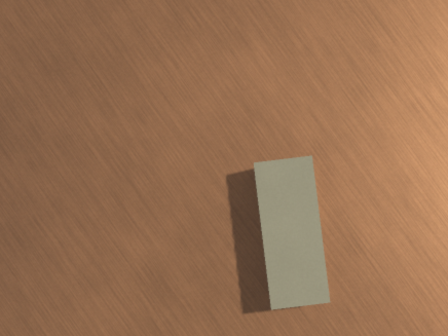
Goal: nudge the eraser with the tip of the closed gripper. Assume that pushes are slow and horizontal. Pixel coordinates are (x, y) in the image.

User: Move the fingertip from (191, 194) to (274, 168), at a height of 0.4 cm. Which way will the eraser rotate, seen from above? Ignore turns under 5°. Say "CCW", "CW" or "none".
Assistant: CW
